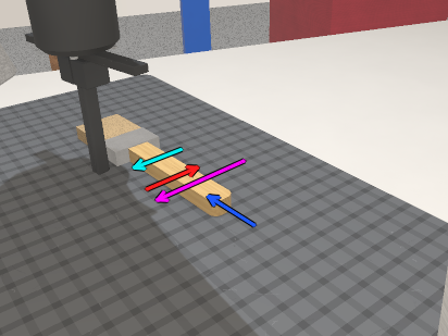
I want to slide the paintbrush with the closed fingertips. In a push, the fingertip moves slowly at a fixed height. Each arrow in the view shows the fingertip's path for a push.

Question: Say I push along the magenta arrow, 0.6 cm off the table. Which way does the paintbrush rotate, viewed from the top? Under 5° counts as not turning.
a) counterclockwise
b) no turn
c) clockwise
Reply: c
